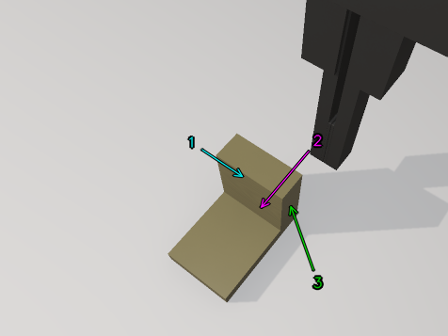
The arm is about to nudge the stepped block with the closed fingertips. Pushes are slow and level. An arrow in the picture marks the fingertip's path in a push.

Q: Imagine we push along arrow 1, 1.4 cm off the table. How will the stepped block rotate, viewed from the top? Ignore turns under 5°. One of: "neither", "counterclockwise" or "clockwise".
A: clockwise
